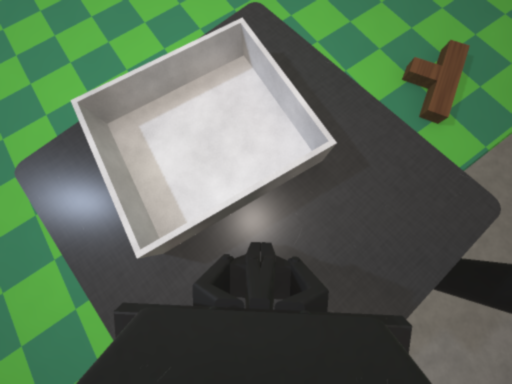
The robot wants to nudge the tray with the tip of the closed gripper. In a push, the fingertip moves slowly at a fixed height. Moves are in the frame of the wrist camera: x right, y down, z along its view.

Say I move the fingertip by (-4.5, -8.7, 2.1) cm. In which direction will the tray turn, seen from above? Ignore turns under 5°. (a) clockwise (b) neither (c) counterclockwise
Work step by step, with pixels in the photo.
The push goes from (260, 255) to (208, 146).
In the photo, it goes mostly up.
The center of mass is at (205, 136).
The push's line passes through the center of mass.
Pushing up, through the center of mass, slides it with almost no turn.
Answer: b
